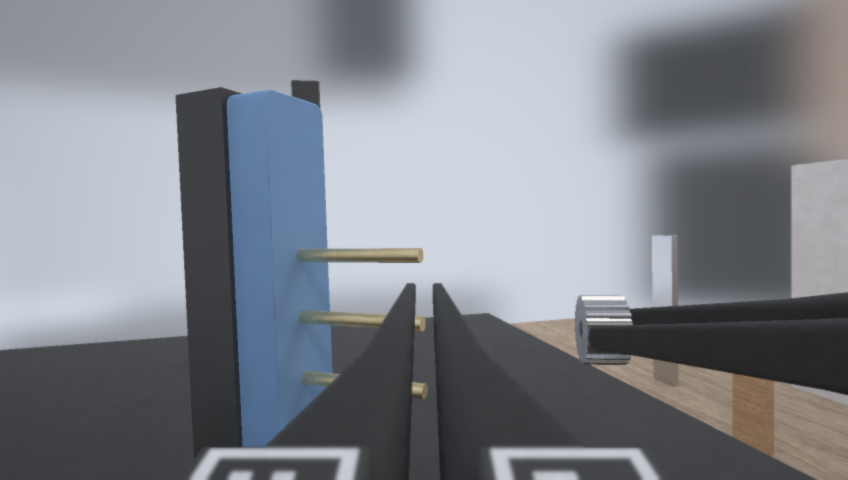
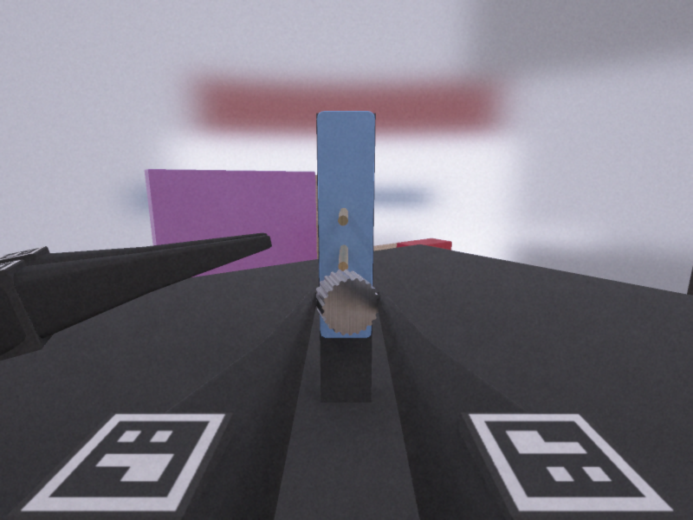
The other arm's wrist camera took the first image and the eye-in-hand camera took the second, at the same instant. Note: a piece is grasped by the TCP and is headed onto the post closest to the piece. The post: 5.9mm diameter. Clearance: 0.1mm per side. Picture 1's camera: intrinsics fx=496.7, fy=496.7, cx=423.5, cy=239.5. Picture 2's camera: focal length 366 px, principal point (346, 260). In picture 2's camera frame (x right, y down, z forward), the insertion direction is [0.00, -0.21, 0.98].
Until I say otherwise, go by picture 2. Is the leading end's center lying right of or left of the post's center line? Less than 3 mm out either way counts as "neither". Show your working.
Leading end at (341, 296), post at (343, 266)
Gap along the axis ≈ 60.1 mm
Pushed straight on, it lands at (343, 264)
Its miss has a component of 0.1 px left
Scale that way ≈ 1.7 px/mm
Offset = 0.1 / 1.7 = 0.1 mm
=> neither

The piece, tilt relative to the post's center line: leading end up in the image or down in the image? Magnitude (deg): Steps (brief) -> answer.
Leading end at (341, 296)
10 mm back along its center line: (348, 303)
If it were straight, that would be at (341, 303)
The difference has a component of 0.3 px down in the image
At about 2.36 px/mm, that's 0.3 / 2.36 = 0.1 mm
Its tail end leans asin(0.1 / 10) = 1° that way, so its leading end points up in the image
=> up, 1°

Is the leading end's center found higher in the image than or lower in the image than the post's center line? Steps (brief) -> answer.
Leading end at (341, 296), post at (343, 266)
Gap along the axis ≈ 60.1 mm
Pushed straight on, it lands at (343, 264)
Its miss has a component of 2.3 px up in the image
Scale that way ≈ 1.65 px/mm
Offset = 2.3 / 1.65 = 1.4 mm
=> higher
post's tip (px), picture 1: (422, 323)
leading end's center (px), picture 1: (580, 329)
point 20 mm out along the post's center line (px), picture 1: (471, 326)
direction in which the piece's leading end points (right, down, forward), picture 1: [-0.99, 0.01, 0.11]
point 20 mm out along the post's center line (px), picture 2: (342, 275)
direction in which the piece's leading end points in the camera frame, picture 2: [-0.28, -0.22, 0.93]
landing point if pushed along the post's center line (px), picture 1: (422, 320)

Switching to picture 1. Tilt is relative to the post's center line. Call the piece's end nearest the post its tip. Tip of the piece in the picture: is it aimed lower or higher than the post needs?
lower
